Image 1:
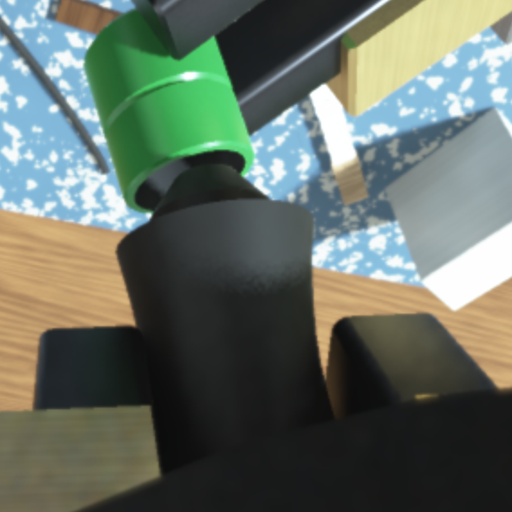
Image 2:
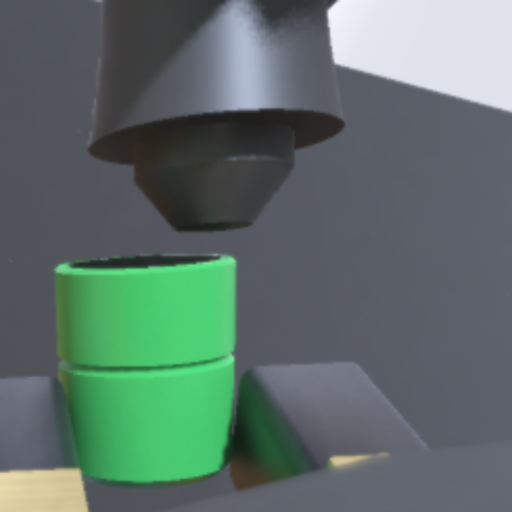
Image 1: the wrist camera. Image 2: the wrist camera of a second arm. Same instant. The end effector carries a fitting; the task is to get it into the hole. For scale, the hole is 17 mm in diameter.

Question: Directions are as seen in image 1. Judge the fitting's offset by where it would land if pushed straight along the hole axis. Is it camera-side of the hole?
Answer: Yes.
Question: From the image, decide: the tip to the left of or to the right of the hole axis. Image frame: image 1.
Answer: right
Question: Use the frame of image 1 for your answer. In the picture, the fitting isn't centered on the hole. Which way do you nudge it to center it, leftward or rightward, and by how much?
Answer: Leftward, 2.1 mm
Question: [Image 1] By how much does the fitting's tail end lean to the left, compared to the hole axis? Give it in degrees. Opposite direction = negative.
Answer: 9.6
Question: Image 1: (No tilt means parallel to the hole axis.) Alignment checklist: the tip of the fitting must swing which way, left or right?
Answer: left
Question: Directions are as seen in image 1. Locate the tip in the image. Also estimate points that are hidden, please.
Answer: [204, 177]
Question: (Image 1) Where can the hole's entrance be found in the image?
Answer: [189, 182]
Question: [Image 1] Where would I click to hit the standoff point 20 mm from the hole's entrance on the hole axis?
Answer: [230, 307]
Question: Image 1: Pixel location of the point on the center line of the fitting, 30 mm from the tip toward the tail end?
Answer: [233, 392]
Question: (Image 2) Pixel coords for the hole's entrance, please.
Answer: [143, 261]
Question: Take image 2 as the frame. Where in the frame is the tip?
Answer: [213, 227]
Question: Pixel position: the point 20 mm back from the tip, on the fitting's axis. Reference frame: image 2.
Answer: [210, 34]
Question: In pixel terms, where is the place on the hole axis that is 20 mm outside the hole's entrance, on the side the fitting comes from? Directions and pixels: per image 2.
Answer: [140, 69]
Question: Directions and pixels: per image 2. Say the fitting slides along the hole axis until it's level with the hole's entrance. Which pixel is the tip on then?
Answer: [213, 258]
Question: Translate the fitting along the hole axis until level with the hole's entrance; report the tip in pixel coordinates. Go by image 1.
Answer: [196, 156]
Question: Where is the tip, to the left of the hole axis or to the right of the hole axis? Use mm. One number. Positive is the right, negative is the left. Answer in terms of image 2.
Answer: 7.5
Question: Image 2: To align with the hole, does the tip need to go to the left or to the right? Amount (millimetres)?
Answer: left, 7.5 mm
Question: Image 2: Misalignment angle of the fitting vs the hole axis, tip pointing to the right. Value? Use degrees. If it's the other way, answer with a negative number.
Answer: 0.8
